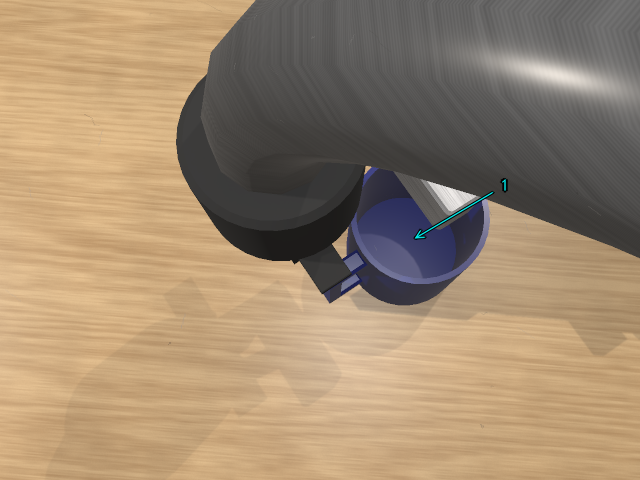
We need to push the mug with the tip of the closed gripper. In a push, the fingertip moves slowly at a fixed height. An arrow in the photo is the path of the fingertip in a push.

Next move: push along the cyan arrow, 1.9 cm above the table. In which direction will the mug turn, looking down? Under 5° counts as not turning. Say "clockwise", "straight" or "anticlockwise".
straight
